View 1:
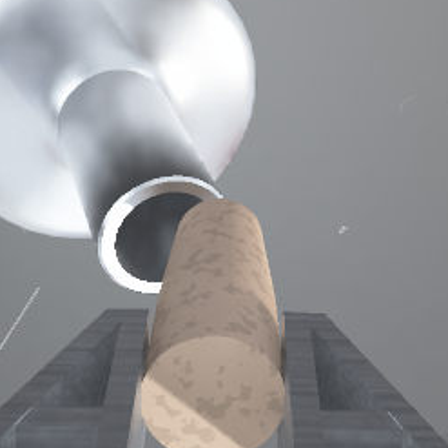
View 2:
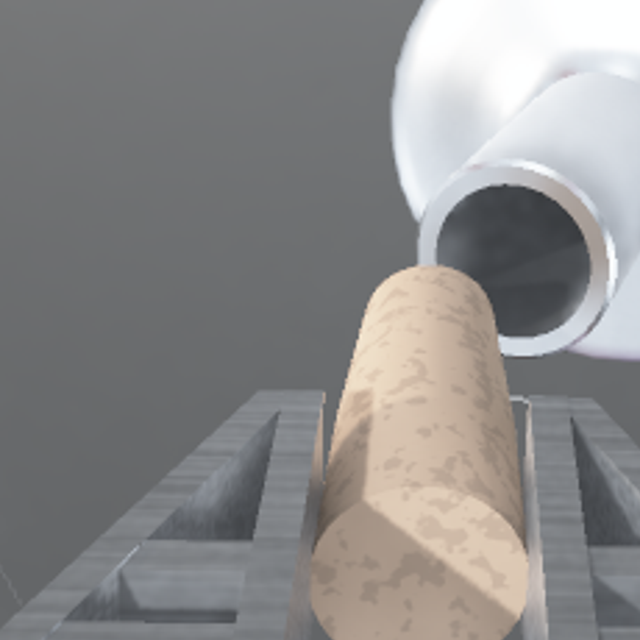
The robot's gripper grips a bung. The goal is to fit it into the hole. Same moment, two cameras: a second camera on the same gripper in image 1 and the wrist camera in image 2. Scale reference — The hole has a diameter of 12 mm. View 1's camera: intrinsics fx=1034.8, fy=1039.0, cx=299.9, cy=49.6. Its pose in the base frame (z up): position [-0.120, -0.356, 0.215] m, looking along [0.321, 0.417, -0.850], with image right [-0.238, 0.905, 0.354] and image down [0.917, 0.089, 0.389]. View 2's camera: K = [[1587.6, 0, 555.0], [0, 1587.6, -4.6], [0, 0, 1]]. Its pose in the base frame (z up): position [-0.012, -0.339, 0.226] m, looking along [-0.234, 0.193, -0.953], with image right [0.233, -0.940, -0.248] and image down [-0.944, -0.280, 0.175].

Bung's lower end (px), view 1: (219,237)
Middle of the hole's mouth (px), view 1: (166,238)
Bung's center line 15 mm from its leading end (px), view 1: (216,311)
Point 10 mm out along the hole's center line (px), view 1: (189,289)
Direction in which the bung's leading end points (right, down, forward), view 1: [-0.06, -0.30, 0.95]
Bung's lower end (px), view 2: (429,323)
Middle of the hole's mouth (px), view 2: (512,261)
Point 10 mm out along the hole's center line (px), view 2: (472,310)
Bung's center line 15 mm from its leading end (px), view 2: (424,441)
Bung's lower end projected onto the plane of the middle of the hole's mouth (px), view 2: (455,293)
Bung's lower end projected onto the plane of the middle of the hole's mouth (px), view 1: (204,208)
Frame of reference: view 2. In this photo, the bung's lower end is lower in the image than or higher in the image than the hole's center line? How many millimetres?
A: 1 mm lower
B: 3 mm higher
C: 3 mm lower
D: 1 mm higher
C
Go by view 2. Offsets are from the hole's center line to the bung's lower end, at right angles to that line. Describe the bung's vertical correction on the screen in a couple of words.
Move it up
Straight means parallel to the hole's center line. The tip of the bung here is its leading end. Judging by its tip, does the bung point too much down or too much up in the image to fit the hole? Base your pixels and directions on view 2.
up
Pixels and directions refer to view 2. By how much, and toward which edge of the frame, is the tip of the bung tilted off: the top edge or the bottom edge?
7° toward the top edge
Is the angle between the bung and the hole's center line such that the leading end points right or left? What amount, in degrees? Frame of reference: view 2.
17 degrees left
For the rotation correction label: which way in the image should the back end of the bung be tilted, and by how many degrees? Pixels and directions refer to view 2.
Left, 17°
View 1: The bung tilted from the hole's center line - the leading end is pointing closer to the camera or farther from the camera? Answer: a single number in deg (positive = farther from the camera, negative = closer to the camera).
13
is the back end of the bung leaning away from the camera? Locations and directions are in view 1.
no
